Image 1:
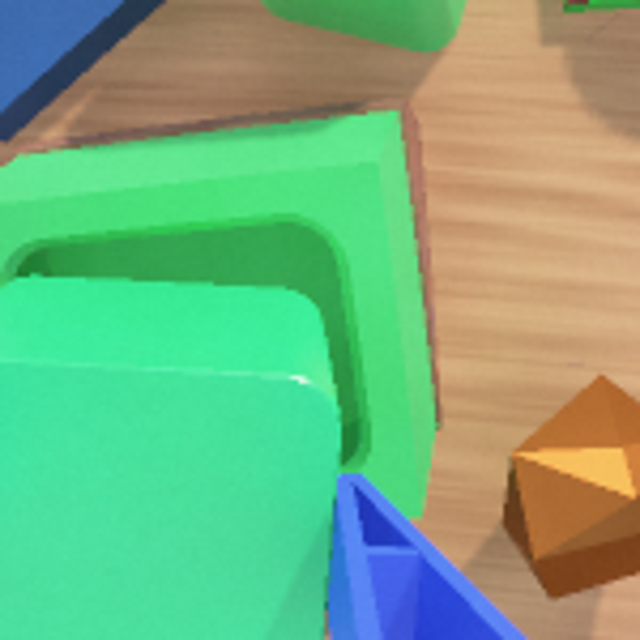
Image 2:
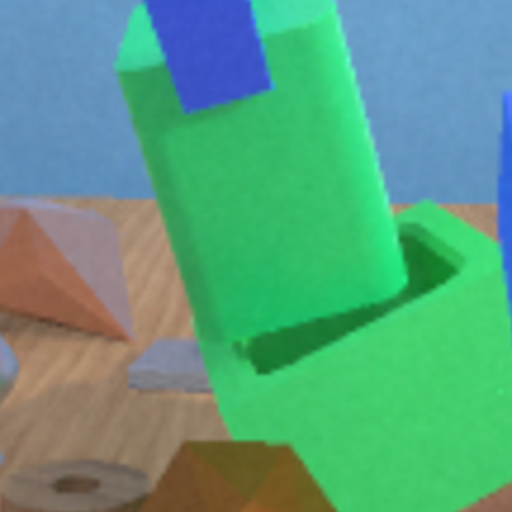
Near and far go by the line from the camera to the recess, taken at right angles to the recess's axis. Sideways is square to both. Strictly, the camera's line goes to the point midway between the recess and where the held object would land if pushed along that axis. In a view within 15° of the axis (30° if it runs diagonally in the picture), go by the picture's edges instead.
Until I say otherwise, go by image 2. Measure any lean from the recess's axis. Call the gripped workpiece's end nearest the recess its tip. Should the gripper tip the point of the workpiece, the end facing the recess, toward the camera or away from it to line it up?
Toward the camera
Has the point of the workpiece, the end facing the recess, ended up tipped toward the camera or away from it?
Away from it
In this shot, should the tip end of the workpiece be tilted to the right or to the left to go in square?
It should be tilted to the right.
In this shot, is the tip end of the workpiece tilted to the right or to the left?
It's tilted to the left.
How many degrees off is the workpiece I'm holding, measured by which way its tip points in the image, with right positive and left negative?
-9°
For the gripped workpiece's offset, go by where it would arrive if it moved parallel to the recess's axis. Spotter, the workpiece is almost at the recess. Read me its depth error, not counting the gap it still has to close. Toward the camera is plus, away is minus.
-3.7 mm
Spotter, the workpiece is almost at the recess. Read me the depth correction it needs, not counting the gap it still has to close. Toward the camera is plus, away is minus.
+3.7 mm
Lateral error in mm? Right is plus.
-4.5 mm
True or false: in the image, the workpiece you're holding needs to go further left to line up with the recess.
False
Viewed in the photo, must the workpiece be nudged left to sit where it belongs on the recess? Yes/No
No
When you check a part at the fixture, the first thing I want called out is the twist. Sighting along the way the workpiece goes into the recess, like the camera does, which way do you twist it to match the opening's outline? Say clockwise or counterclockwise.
counterclockwise
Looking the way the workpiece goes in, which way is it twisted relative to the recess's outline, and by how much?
Clockwise, 11°
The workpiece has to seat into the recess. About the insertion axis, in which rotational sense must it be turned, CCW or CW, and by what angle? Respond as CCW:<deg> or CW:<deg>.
CCW:11
